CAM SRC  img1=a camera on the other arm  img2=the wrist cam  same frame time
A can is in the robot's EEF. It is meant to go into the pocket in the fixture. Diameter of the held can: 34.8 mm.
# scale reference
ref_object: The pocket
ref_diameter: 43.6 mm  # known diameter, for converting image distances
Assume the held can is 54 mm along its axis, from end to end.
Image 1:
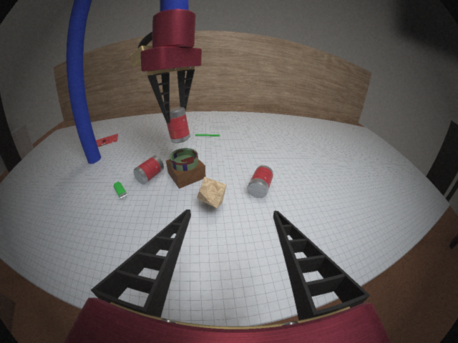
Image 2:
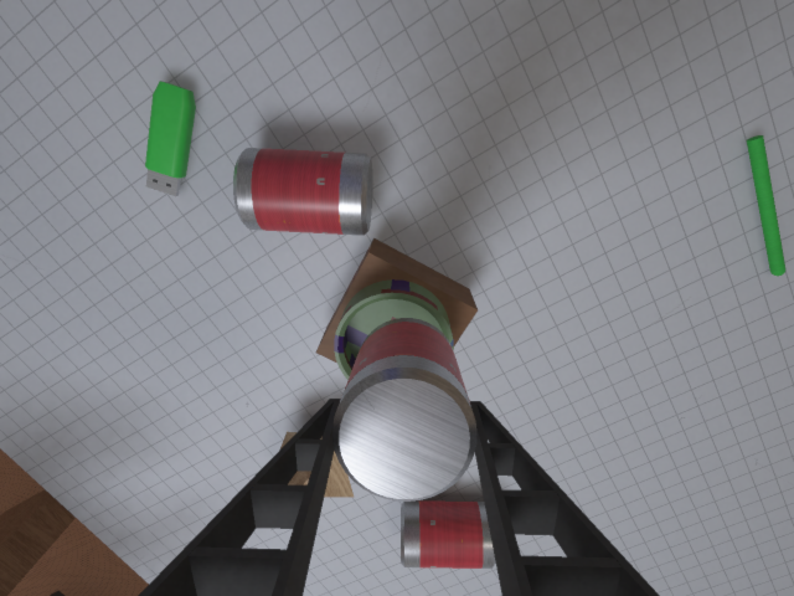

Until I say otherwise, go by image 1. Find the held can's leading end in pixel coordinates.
[180, 139]
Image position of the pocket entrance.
[183, 154]
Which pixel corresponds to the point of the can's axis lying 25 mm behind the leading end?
[177, 126]
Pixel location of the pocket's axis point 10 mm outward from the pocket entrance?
[183, 149]
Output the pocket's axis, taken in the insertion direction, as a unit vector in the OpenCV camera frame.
[-0.06, 0.80, 0.60]
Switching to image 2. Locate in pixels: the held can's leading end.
[406, 363]
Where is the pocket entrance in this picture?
[393, 349]
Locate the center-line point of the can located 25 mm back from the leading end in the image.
[405, 391]
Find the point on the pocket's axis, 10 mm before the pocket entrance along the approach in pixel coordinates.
[392, 360]
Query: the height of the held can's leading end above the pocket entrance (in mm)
26
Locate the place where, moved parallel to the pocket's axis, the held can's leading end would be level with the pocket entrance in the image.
[406, 332]
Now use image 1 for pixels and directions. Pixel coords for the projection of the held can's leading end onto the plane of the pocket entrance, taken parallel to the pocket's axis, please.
[182, 152]
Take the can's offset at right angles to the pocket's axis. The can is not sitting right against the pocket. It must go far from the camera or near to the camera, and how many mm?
Near to the camera, by 9 mm.
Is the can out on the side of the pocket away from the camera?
Yes
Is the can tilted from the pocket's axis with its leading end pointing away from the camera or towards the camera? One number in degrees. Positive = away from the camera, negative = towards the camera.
-6
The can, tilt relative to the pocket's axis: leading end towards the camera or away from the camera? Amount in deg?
6° towards
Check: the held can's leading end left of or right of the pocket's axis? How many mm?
2 mm left
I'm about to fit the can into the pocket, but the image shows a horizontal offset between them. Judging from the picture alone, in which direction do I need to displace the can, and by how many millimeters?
Right, 2 mm.
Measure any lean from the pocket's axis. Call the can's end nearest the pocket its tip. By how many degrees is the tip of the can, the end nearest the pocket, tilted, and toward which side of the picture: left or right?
8° to the right
